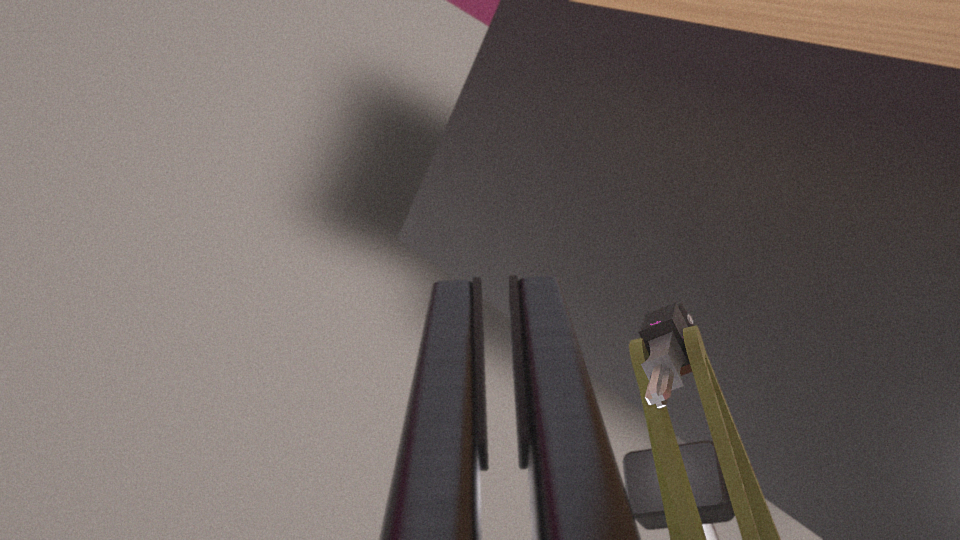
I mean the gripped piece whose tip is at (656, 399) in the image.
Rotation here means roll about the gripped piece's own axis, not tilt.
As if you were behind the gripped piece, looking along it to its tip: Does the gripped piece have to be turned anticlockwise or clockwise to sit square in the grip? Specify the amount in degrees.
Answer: Anticlockwise, 9 deg
